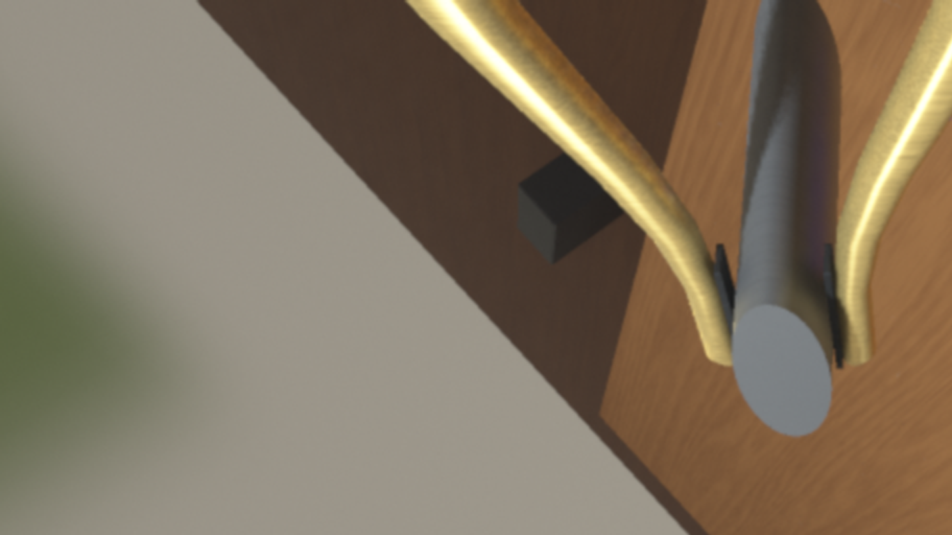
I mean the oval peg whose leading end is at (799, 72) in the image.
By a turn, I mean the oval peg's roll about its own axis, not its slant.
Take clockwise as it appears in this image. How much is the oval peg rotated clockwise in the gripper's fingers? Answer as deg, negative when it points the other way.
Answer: 0
